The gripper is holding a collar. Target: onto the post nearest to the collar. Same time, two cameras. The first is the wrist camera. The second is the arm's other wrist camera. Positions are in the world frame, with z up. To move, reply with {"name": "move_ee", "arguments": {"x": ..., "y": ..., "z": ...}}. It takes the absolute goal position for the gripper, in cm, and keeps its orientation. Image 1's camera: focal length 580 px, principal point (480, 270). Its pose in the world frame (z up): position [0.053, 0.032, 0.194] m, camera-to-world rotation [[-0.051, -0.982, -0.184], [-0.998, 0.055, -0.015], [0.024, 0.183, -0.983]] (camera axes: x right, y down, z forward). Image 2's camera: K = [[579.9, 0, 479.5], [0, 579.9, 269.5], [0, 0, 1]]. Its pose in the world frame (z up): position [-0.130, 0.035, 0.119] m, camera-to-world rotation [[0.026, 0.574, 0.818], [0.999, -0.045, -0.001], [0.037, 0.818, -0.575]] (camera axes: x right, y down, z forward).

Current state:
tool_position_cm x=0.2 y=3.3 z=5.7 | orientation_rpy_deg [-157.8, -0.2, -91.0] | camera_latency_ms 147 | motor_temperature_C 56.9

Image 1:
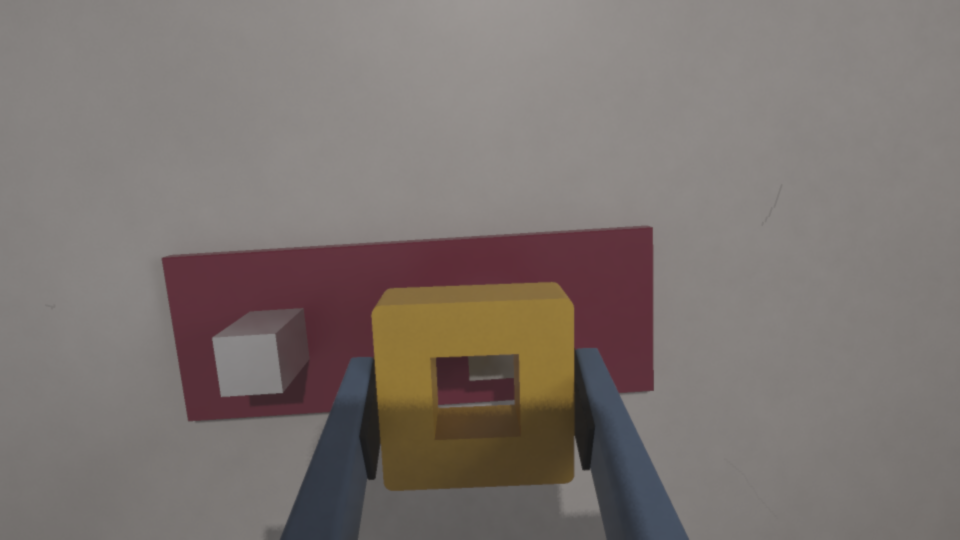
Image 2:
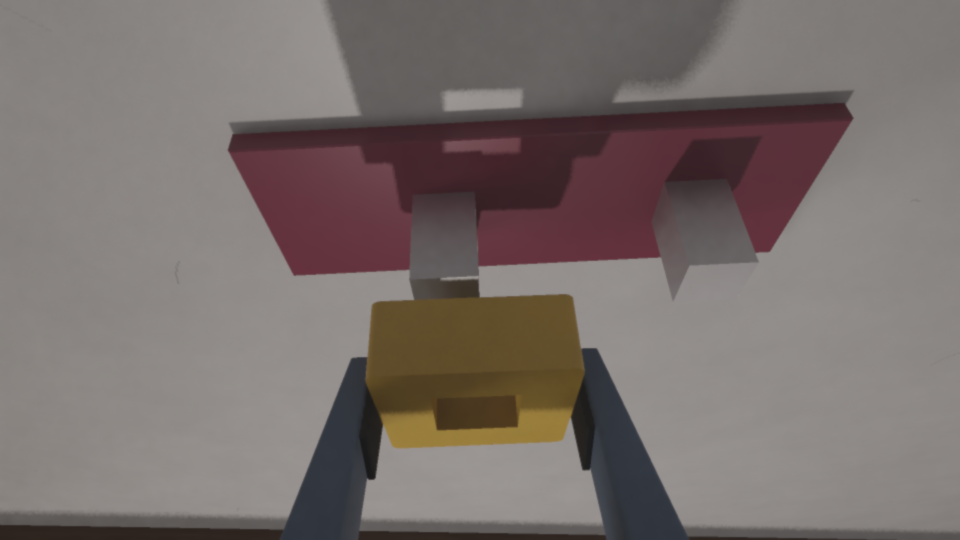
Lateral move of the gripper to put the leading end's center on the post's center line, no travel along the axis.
{"name": "move_ee", "arguments": {"x": 0.2, "y": 2.6, "z": 5.7}}
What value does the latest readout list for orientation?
[-157.8, -0.2, -91.0]
